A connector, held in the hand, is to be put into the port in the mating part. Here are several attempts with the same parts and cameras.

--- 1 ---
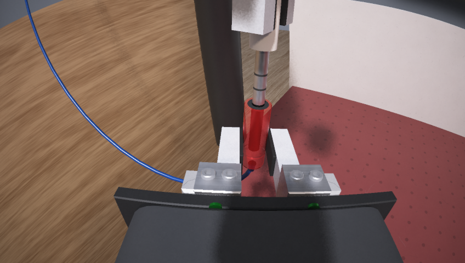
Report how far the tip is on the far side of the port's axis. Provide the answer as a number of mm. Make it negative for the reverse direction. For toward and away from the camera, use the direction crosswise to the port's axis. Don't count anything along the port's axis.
0.0

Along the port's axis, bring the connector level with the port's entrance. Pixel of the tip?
[258, 103]

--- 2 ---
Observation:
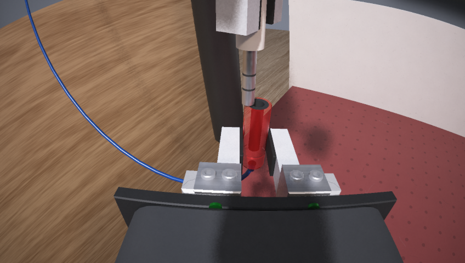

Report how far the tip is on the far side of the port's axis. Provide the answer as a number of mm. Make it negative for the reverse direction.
-1.6

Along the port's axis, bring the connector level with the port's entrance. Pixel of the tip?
[247, 104]

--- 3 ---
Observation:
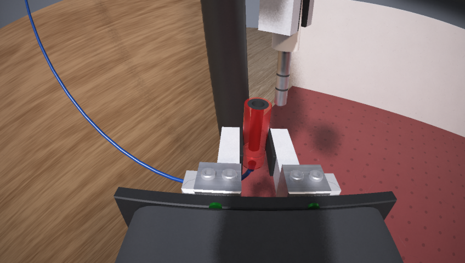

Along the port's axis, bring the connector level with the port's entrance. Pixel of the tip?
[279, 104]

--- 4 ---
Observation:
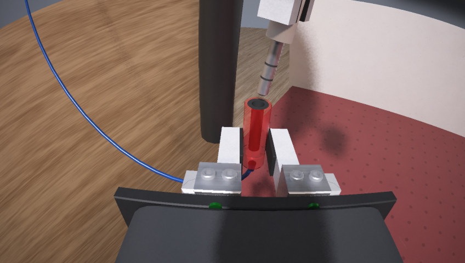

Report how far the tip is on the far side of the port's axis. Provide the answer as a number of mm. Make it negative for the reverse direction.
3.2

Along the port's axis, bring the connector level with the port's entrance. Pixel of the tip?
[260, 101]

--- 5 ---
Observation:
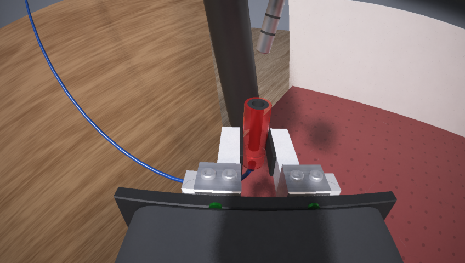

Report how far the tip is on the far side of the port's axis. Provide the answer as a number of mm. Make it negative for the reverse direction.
-3.7

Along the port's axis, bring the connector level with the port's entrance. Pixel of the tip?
[257, 107]

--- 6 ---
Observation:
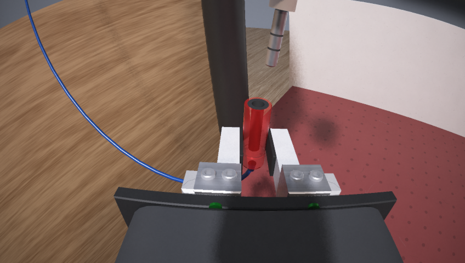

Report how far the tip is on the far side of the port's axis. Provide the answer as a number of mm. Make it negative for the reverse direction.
10.5

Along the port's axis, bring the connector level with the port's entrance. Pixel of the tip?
[267, 95]

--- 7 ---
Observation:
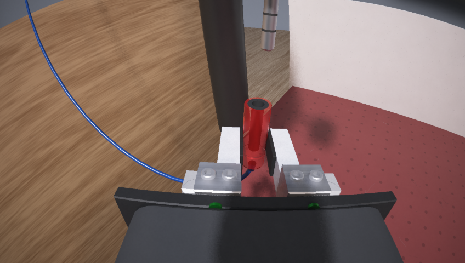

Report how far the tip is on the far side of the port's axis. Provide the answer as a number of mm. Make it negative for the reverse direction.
1.7

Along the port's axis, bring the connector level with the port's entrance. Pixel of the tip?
[262, 102]

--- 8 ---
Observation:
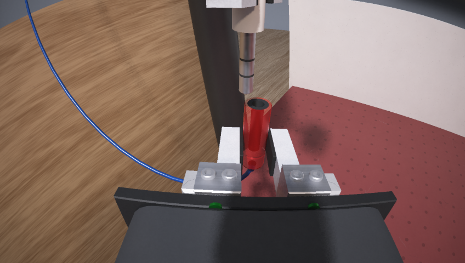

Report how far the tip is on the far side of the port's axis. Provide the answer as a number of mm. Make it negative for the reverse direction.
-8.1

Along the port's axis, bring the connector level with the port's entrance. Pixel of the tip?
[244, 111]
